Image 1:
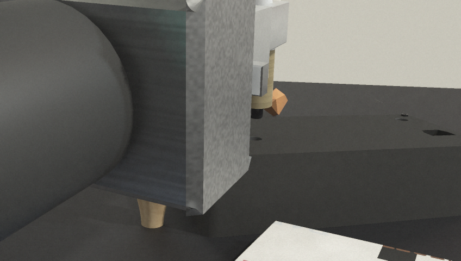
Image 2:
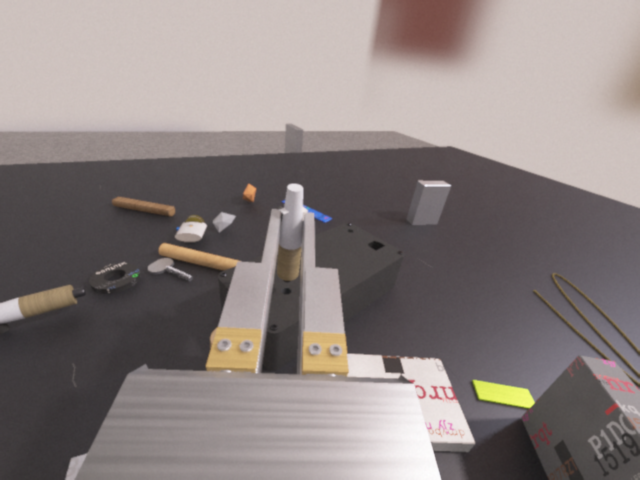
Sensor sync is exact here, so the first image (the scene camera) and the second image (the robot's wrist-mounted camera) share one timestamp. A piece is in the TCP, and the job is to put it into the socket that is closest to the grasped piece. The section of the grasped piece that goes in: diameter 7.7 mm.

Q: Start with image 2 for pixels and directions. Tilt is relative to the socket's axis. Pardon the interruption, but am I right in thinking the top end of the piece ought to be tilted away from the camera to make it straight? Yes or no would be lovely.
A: Yes
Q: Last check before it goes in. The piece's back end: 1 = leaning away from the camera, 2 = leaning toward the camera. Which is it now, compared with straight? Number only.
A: 2
